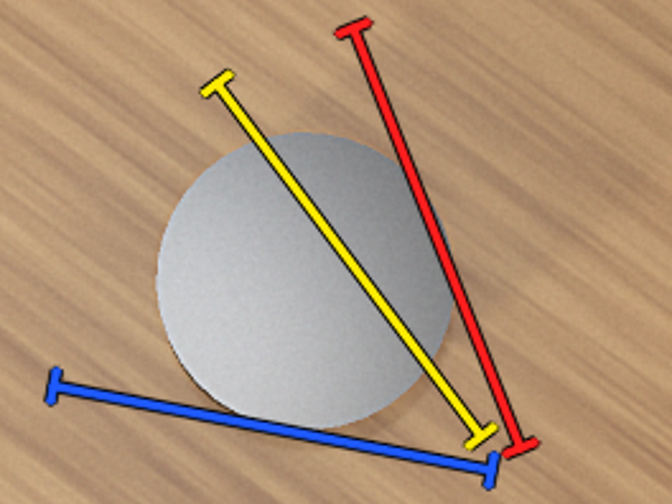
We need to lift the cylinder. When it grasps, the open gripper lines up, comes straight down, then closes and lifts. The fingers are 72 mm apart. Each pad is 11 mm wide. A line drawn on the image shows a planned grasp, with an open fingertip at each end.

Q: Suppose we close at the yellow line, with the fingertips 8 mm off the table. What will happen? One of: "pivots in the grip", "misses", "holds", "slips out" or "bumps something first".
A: holds
